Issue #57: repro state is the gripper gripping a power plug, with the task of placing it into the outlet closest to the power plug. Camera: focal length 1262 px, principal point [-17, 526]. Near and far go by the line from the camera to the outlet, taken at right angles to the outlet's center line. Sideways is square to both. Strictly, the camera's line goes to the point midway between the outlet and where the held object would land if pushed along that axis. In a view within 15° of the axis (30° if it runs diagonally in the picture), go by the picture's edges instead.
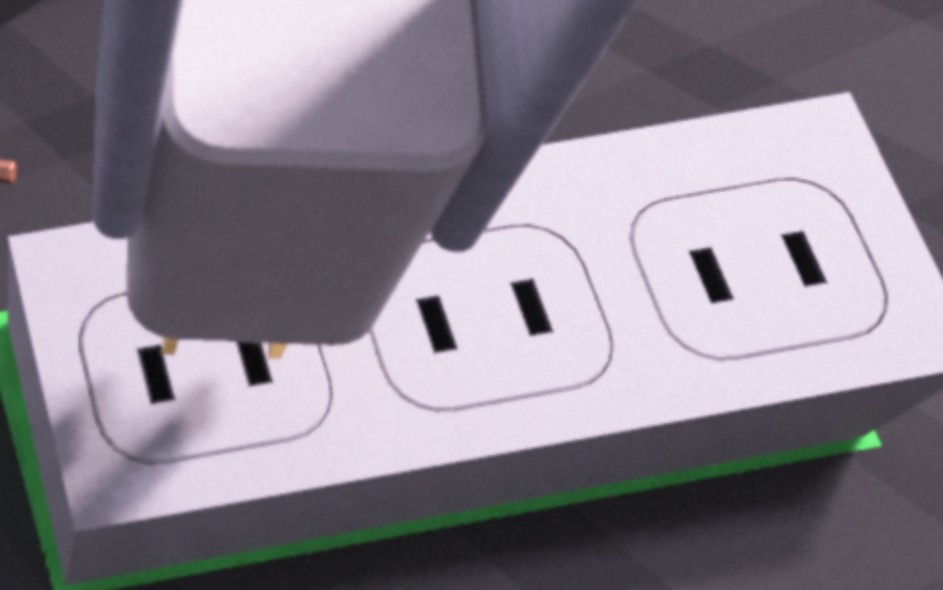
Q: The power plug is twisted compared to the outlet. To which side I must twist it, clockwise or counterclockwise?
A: Counterclockwise
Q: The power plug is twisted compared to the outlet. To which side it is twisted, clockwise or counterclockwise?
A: Clockwise
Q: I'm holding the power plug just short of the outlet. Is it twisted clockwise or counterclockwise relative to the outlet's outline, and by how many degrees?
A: Clockwise, 14 degrees.
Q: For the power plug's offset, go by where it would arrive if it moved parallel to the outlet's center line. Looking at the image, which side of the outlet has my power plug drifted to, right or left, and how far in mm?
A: Right, 0.7 mm
